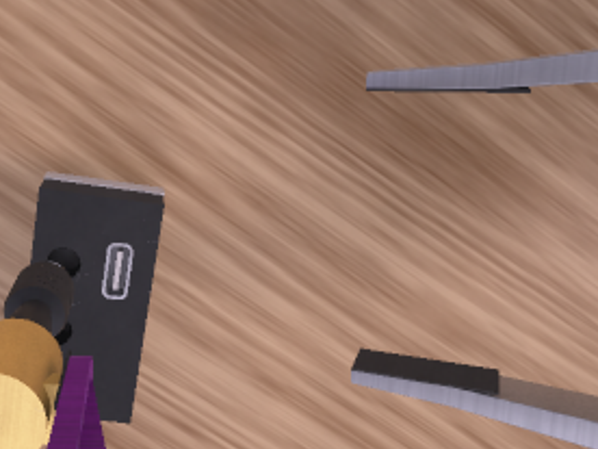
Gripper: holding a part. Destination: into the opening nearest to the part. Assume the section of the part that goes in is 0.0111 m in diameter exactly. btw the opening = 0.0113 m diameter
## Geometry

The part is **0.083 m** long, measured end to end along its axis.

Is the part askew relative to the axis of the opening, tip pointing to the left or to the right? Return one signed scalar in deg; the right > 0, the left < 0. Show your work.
Tip at (49, 277)
50 mm back along its center line: (21, 348)
If it were straight, that would be at (24, 345)
The difference has a component of 2.1 px to the left
At about 4.15 px/mm, that's 2.1 / 4.15 = 0.5 mm
Its tail end leans asin(0.5 / 50) = 1° that way, so its tip points to the right
Answer: 1

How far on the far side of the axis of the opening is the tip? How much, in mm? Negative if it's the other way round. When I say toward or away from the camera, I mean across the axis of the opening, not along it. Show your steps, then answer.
Tip at (49, 277), opening at (63, 264)
Gap along the axis ≈ 21.8 mm
Pushed straight in, it lands at (57, 256)
Its miss has a component of 5.2 px nearer to the camera
Scale that way ≈ 2.81 px/mm
Offset = 5.2 / 2.81 = 1.9 mm
Answer: -1.9

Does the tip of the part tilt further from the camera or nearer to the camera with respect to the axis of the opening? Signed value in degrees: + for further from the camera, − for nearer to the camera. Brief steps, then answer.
Tip at (49, 277)
50 mm back along its center line: (21, 348)
If it were straight, that would be at (24, 345)
The difference has a component of 4.0 px further from the camera
At about 3.81 px/mm, that's 4.0 / 3.81 = 1.0 mm
Its tail end leans asin(1.0 / 50) = 1° that way, so its tip points nearer to the camera
Answer: -1

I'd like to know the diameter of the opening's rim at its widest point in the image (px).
33

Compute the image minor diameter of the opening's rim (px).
31

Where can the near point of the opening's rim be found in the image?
(68, 249)

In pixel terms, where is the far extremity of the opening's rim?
(58, 278)

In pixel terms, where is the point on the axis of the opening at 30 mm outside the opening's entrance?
(53, 295)
